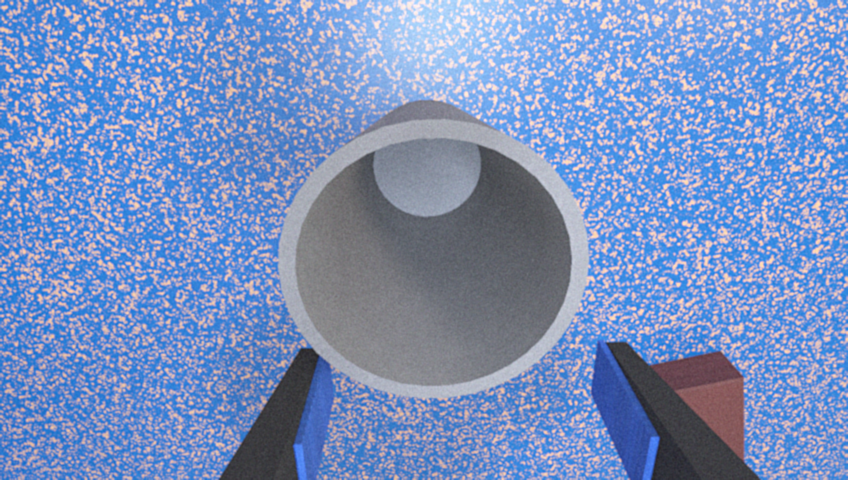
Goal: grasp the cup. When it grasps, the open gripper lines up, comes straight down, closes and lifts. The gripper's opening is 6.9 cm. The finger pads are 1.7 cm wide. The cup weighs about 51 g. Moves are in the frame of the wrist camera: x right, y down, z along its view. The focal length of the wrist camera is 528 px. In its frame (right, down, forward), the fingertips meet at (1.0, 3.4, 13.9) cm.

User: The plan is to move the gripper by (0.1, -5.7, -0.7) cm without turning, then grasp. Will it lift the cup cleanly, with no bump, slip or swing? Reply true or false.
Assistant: false

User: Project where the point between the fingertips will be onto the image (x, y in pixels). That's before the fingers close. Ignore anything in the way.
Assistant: (467, 148)
